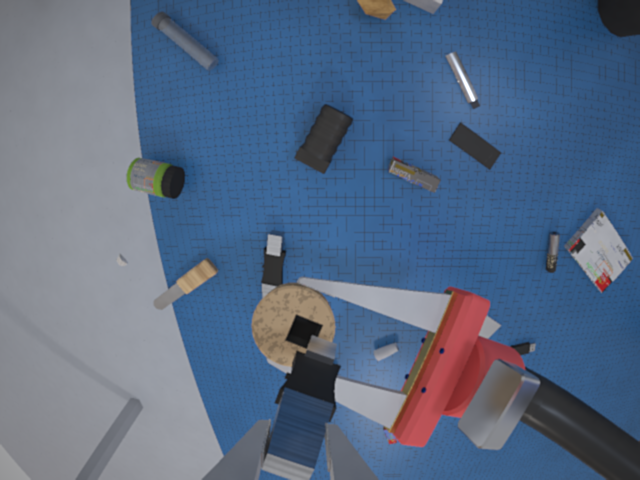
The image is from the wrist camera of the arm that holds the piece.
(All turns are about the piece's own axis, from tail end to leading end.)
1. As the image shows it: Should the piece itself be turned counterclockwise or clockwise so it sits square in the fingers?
Counterclockwise

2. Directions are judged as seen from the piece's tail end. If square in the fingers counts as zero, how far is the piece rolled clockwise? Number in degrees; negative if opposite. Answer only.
15

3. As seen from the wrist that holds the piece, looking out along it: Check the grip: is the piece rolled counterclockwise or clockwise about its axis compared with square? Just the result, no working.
Clockwise

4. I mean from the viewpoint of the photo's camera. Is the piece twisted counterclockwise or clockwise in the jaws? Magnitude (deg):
15° clockwise
